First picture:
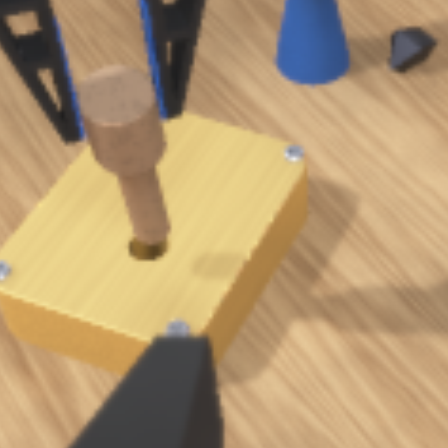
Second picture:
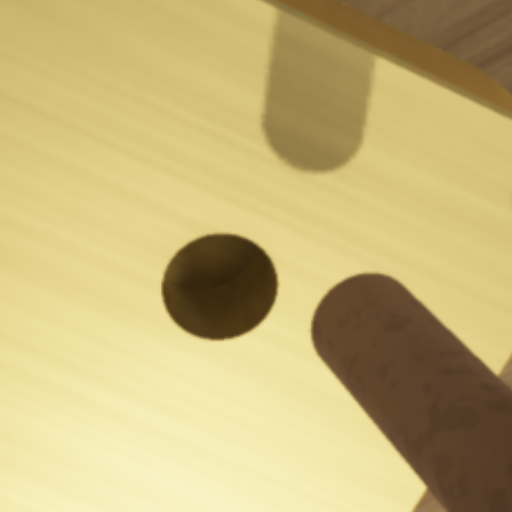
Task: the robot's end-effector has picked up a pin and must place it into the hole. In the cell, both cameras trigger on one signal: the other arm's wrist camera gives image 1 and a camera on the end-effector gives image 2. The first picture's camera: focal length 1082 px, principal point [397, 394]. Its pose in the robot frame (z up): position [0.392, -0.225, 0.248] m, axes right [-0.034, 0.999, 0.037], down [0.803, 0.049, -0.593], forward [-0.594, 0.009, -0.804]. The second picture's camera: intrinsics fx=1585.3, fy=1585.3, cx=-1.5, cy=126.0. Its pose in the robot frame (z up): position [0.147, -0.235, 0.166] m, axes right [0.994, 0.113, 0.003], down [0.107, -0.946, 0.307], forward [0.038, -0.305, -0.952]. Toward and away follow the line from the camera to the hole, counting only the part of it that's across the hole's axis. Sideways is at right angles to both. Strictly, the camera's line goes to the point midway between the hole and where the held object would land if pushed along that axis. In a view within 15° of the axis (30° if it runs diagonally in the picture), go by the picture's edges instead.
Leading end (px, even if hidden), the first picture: [152, 231]
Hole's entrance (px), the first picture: [148, 246]
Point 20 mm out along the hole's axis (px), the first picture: [137, 193]
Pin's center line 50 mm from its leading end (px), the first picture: [117, 104]
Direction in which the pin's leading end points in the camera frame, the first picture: [-0.04, 0.44, 0.90]
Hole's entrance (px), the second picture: [219, 287]
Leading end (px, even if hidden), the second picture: [357, 316]
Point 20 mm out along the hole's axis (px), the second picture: [250, 380]
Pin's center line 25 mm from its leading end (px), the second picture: [487, 458]
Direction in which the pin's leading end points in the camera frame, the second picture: [-0.18, -0.31, 0.93]
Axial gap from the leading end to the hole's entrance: 15.5 mm
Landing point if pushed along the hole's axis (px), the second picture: [322, 250]
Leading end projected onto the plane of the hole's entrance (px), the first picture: [161, 271]
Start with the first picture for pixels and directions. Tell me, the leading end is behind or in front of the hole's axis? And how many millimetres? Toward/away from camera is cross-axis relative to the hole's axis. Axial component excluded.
In front, 10.6 mm
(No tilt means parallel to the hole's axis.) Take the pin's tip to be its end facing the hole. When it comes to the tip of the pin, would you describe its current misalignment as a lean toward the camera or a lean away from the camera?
Away
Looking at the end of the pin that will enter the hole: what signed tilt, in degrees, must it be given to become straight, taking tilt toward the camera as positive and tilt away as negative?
9.8°
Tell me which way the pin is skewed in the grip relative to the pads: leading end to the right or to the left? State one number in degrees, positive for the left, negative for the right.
-4.1
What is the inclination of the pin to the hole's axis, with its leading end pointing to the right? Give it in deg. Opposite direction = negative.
2.4
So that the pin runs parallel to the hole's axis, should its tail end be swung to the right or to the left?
Right
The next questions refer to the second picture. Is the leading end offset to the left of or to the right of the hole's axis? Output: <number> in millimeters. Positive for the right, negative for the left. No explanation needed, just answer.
10.7
